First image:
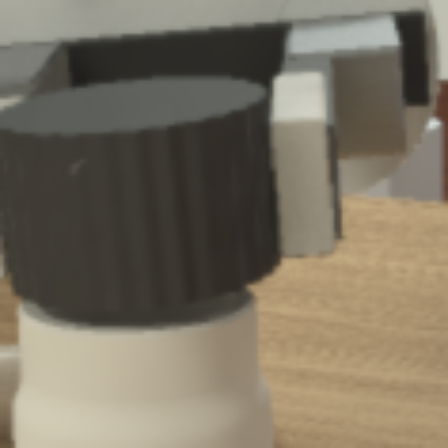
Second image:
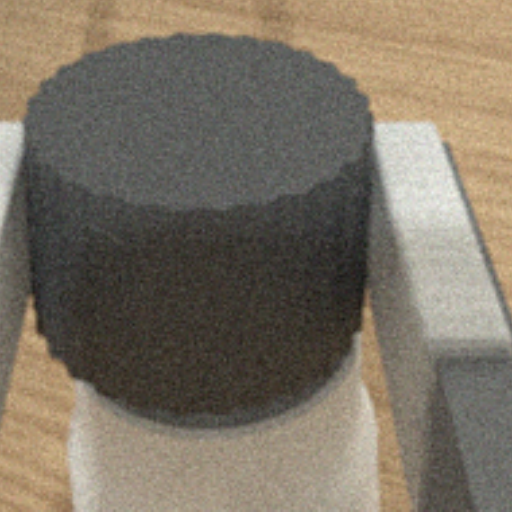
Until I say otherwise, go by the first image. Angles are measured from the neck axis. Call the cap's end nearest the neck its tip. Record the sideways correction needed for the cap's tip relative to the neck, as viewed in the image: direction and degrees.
Left, 3°

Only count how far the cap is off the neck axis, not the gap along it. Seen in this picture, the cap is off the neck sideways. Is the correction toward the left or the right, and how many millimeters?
Toward the left, 1.4 mm

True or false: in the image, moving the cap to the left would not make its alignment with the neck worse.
True

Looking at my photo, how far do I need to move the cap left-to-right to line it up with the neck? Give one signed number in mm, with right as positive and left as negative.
-1.4 mm
